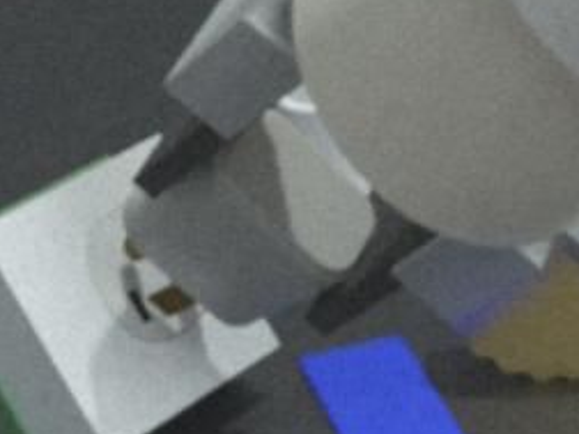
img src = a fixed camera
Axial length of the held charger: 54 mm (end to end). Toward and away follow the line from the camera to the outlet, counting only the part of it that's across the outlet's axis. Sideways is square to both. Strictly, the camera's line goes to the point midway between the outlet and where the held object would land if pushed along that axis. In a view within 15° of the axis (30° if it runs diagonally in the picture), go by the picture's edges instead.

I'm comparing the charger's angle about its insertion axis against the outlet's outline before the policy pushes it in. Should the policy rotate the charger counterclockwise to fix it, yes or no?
No.
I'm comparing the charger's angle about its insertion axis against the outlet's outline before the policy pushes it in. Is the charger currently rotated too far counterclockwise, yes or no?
Yes.
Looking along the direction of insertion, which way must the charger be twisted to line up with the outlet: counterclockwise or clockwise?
clockwise
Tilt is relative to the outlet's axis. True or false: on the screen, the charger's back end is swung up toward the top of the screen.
True
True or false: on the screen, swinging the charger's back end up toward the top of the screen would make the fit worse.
True
